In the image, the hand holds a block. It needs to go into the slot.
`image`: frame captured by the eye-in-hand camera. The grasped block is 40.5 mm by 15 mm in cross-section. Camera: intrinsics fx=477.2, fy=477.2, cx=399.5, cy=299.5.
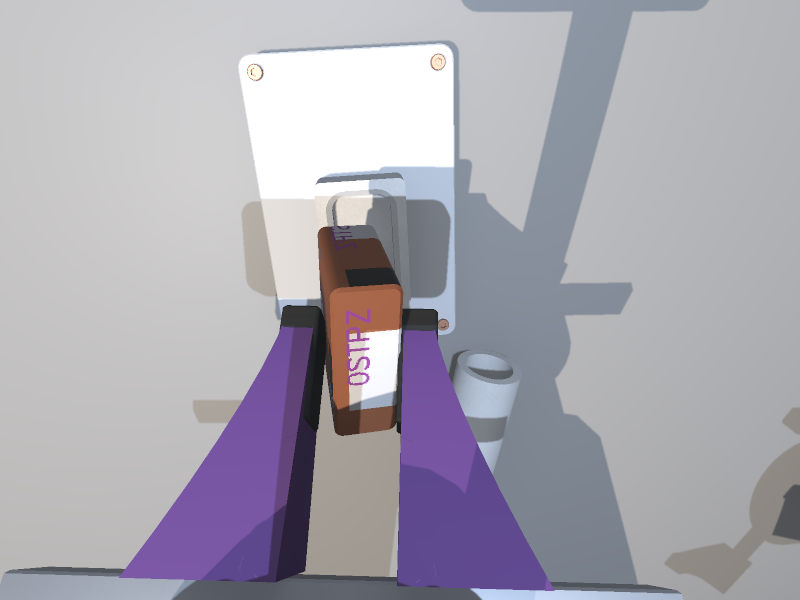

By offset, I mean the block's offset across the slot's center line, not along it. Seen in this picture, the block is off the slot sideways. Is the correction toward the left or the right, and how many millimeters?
Toward the right, 5.7 mm

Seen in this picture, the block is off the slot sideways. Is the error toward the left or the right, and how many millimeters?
Toward the left, 5.7 mm

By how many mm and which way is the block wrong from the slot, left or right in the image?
5.7 mm left

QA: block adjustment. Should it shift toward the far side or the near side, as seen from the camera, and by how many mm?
Far side, 4.0 mm

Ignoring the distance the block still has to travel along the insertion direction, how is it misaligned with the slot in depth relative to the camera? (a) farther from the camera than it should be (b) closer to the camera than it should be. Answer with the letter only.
b

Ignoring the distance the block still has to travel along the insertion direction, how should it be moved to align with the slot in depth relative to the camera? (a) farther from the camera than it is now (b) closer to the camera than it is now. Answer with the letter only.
a

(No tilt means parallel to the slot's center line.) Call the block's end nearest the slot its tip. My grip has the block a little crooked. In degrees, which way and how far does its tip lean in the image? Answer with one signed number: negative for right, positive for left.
9°

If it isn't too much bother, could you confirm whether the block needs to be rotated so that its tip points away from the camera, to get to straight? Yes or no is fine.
Yes

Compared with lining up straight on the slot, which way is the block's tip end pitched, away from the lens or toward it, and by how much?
Toward the lens, 7°

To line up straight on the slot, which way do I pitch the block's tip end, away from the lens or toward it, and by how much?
Away from the lens, 7°

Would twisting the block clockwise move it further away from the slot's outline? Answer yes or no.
Yes
